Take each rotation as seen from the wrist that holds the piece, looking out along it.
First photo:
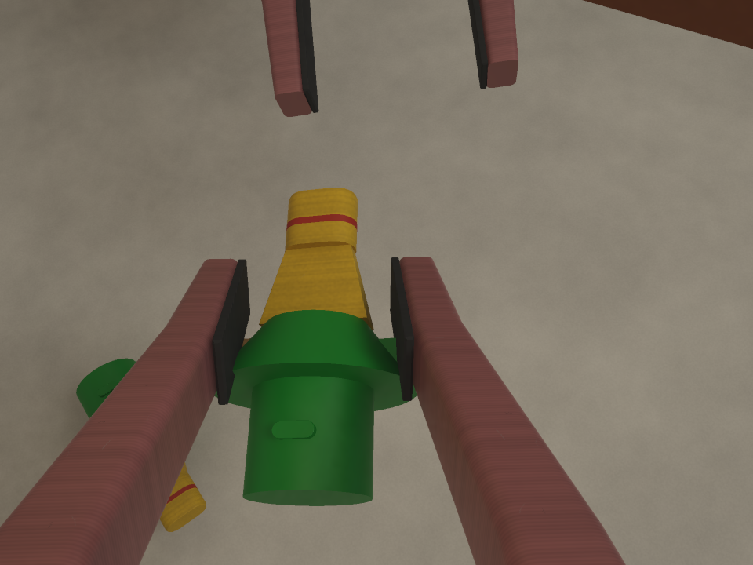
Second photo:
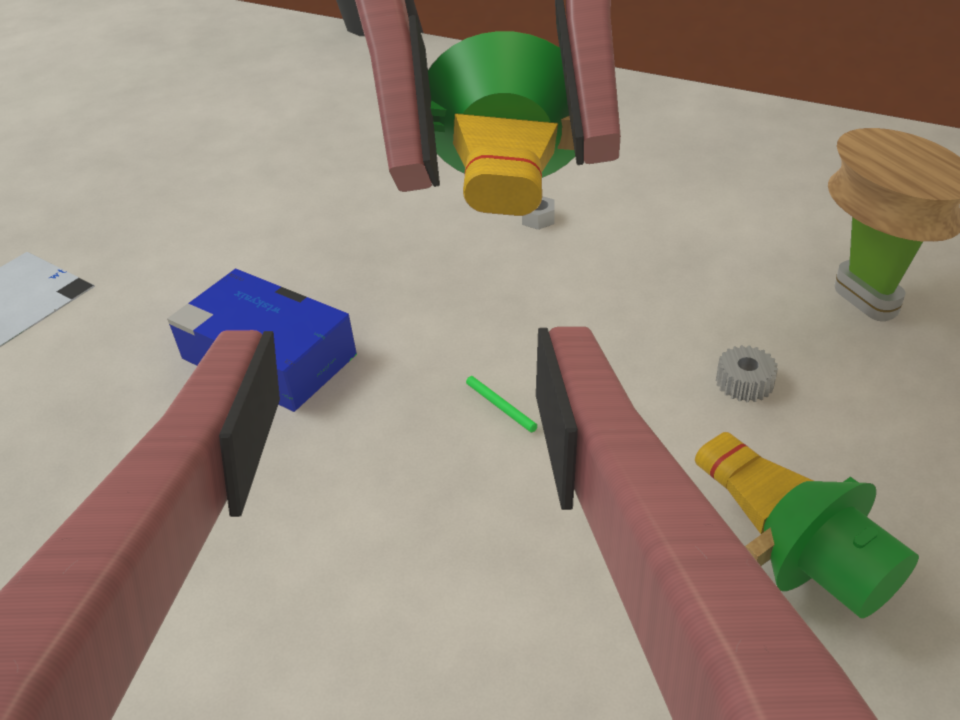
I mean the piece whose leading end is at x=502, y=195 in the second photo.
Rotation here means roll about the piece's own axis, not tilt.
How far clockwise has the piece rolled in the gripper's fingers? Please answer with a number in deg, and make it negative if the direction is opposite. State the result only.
-14
